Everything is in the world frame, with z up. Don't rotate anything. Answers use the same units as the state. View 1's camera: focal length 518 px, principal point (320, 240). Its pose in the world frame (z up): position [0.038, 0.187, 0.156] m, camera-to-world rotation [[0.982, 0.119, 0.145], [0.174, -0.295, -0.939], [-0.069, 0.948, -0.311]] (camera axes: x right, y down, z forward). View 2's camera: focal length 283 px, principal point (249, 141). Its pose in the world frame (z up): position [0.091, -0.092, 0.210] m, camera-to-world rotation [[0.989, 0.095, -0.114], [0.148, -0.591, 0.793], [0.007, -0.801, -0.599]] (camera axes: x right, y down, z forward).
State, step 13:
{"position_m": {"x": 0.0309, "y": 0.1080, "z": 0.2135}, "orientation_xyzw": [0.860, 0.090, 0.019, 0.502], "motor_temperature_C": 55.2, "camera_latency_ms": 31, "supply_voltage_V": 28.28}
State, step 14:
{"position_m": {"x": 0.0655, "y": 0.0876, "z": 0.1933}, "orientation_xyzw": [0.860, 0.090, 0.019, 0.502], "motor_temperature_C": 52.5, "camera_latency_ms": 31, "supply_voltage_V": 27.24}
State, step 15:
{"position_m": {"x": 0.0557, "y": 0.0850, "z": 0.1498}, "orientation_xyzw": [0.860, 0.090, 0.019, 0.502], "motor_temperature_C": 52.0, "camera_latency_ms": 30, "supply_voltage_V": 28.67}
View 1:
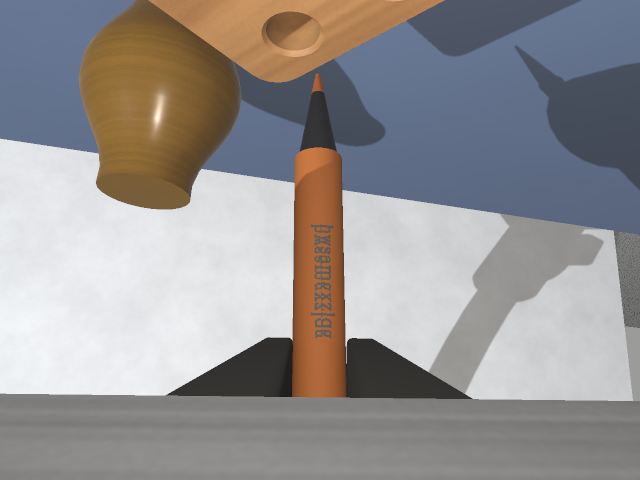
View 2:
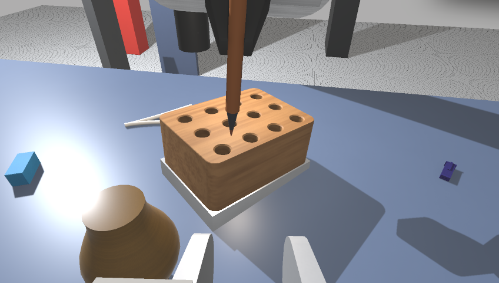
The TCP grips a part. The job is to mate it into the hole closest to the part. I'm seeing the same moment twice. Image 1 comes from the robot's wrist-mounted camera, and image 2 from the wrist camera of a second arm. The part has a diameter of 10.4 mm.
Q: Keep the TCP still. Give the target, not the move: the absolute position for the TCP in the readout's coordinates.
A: {"x": 0.0557, "y": 0.0850, "z": 0.1498}
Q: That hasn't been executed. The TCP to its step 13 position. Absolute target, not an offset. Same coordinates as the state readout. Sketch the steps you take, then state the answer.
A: Now at {"x": 0.0557, "y": 0.0850, "z": 0.1498}
Move by {"x": -0.0248, "y": 0.0230, "z": 0.0637}
x: 0.0557 - 0.0248 = 0.0309
y: 0.0850 + 0.0230 = 0.1080
z: 0.1498 + 0.0637 = 0.2135
Answer: {"x": 0.0309, "y": 0.1080, "z": 0.2135}
